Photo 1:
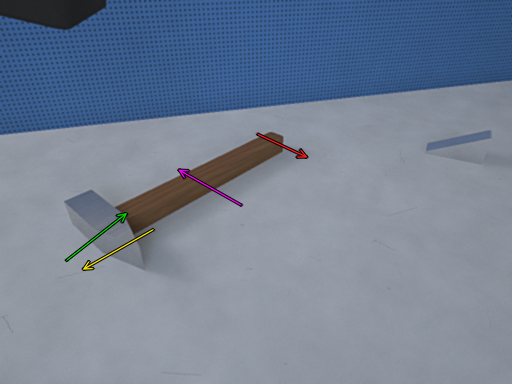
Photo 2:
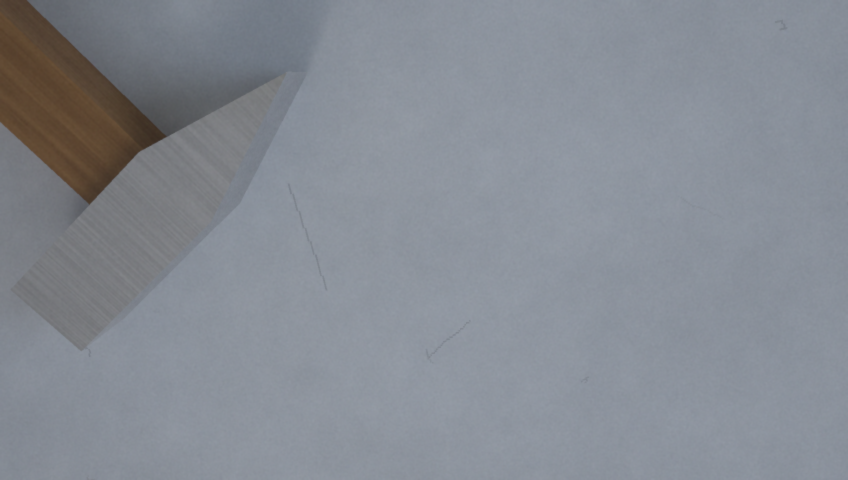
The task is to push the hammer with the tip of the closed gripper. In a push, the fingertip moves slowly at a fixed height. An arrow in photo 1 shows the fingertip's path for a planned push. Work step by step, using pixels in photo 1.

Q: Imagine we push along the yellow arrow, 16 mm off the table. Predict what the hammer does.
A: Center of mass: (119, 217)
Path: (153, 229) to (83, 268)
Looking along the push, its line passes 40 mm left of the center of mass.
Pushing on the left turns it clockwise.
Answer: It slides, and turns clockwise by about 35° (seen from above).
